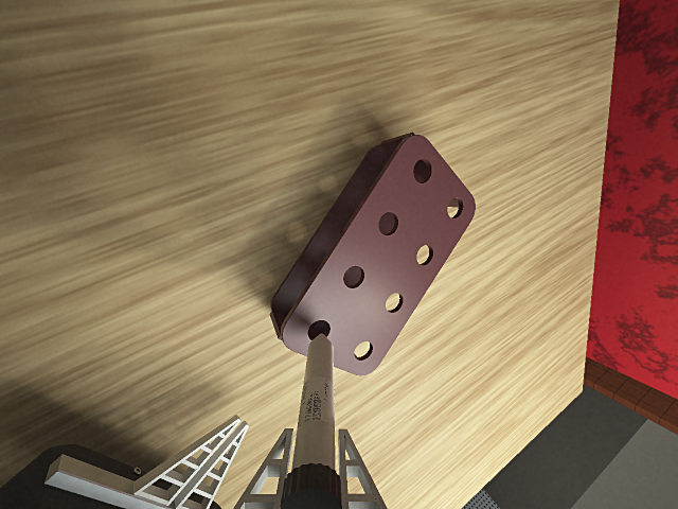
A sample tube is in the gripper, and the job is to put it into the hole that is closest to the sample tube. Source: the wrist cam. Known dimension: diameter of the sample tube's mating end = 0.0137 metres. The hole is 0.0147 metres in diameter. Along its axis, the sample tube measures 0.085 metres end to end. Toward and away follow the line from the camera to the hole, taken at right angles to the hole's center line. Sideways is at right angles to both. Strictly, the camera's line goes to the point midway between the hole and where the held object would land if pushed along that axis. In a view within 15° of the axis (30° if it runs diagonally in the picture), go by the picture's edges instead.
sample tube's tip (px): (321, 336)
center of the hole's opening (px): (319, 331)
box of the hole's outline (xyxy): [307, 320, 330, 341]
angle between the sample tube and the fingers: 0°
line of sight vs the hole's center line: 36°
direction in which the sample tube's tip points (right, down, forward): [-0.05, -0.27, 0.96]
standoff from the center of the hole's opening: 5 mm
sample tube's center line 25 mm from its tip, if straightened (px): (337, 361)
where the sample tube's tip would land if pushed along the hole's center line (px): (319, 332)

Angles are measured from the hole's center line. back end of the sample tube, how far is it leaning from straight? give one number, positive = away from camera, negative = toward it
-10°

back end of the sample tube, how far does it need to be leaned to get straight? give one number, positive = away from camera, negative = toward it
+10°

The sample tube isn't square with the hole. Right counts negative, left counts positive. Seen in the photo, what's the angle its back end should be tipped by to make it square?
-19°
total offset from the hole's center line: 1 mm
